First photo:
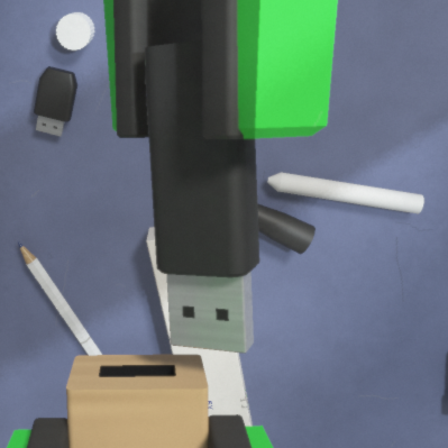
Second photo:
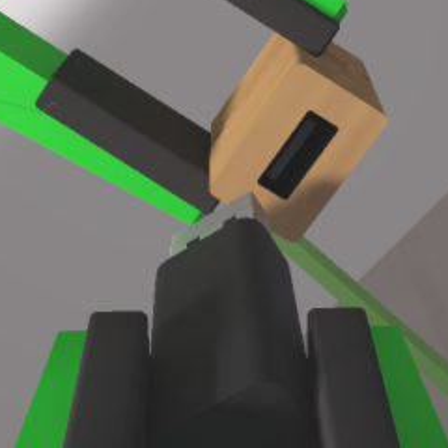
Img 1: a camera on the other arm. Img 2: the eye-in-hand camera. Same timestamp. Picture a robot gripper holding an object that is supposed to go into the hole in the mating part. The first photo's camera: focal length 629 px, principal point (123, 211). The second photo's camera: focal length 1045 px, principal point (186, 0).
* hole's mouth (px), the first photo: (137, 370)
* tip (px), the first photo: (211, 344)
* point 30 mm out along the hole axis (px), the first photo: (133, 186)
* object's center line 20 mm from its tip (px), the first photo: (205, 215)
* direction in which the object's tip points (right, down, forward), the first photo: [0.07, 0.99, 0.14]
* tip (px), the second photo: (220, 226)
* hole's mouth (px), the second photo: (297, 155)
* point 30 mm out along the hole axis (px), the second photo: (318, 272)
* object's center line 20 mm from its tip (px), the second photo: (224, 306)
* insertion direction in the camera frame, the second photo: [0.03, -0.26, 0.97]
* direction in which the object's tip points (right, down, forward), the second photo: [0.01, -0.22, 0.98]
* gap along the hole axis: 6 mm
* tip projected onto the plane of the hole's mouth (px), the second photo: (219, 205)
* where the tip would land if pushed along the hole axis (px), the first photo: (211, 381)
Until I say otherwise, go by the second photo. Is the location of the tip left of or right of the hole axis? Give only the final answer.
left
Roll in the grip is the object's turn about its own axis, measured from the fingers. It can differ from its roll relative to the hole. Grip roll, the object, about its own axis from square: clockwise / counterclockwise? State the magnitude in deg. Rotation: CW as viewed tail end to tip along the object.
31° counterclockwise
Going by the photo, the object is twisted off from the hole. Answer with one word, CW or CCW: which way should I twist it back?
CCW
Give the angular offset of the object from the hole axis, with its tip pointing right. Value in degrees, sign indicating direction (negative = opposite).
-1
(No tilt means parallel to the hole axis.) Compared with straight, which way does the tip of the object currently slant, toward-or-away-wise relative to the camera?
Away from the camera
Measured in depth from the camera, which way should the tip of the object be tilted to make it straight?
Toward the camera
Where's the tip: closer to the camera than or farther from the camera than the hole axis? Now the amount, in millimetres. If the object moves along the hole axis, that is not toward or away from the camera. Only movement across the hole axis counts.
6 mm farther
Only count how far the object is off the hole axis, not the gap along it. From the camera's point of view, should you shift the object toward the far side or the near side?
The near side
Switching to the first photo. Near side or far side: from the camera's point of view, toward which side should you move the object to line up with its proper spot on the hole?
Far side
